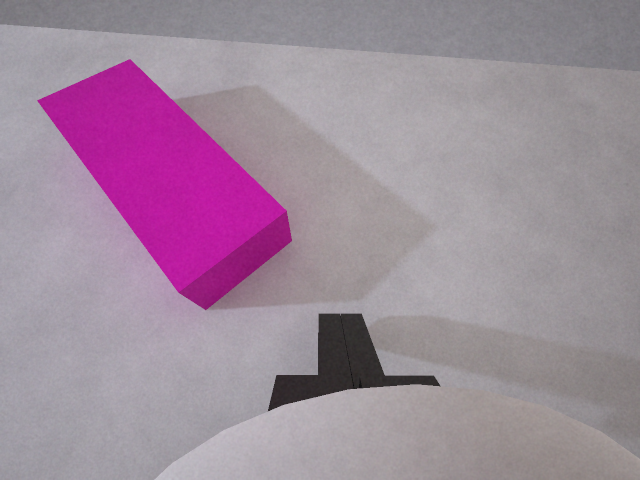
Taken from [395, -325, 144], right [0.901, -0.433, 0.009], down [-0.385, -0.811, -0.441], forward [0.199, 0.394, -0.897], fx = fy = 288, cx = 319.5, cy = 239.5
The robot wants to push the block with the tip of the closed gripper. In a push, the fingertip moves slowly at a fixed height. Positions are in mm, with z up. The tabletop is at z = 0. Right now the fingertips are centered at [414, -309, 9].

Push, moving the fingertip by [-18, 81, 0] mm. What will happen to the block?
It slides, and turns counterclockwise by about 5° (seen from above).
